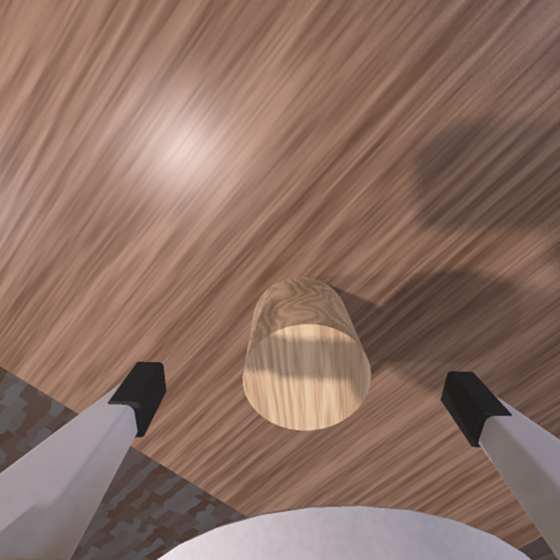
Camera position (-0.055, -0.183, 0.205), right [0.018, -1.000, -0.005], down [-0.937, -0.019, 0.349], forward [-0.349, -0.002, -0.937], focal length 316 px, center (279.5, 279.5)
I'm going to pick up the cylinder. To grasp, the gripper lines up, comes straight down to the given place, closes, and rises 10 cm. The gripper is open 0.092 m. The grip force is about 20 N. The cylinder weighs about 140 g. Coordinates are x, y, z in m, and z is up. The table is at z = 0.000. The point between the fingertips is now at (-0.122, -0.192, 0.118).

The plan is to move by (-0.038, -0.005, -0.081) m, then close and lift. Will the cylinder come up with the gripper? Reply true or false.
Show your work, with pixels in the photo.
Open fingertips: (226, 344) and (375, 349)
Their height above the table: 0.037 m
Way in: clear.
The fingers overlap it by 0.031 m from their tips.
Width at the pads: 0.066 m
Once gripped, the pads press on it head-on.
Weight: about 140 g
Center of mass: (302, 346), 0.002 m horizontally from the middle of where it's gripped
The pads can hold that.
Answer: true

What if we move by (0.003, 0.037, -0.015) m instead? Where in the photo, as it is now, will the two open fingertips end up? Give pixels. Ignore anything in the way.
(78, 341) and (325, 349)

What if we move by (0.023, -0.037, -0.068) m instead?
(280, 255) and (460, 261)

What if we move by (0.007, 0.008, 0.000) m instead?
(139, 358) and (424, 366)

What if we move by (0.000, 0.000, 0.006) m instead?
(159, 389) and (451, 398)

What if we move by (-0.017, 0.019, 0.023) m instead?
(76, 478) and (402, 488)

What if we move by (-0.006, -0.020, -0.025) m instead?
(237, 352) and (460, 359)

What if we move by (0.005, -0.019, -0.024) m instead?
(233, 329) and (463, 336)
